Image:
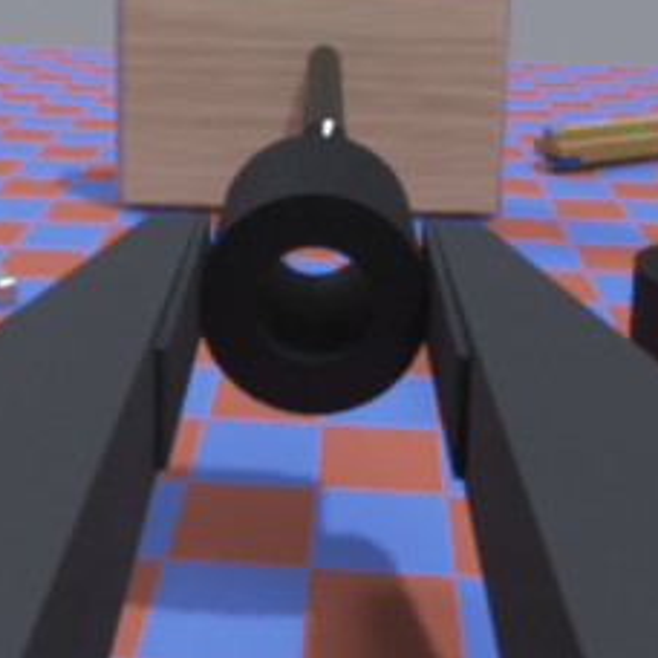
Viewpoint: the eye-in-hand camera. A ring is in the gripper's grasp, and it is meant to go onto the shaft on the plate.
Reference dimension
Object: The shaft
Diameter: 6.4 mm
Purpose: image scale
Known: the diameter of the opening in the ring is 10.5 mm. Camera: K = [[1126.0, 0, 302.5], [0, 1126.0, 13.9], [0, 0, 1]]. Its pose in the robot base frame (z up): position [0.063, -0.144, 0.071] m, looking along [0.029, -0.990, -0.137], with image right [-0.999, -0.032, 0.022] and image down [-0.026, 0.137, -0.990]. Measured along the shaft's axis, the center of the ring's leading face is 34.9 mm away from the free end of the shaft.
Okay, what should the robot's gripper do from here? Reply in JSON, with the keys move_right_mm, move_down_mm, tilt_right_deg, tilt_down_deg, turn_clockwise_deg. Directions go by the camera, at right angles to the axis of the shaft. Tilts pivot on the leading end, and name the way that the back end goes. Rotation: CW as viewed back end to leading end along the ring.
{"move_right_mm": 0.7, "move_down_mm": 0.4, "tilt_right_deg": 0, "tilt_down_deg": 0, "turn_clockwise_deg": 0}
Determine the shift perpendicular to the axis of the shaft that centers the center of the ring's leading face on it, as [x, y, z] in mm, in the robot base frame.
[-0.7, 0.0, -0.4]
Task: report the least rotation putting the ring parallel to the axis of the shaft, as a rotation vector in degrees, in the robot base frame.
[0, 0, 0]
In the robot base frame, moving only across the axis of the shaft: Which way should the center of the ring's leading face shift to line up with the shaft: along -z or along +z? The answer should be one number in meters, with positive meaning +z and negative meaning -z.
-0.0004
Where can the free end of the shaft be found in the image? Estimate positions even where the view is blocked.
(323, 146)
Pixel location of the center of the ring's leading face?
(316, 225)
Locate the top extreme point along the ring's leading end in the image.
(316, 132)
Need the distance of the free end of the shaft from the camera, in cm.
15.4 cm
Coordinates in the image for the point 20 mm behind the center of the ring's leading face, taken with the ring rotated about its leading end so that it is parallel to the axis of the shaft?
(314, 299)
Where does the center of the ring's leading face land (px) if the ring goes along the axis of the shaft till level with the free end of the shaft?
(318, 142)
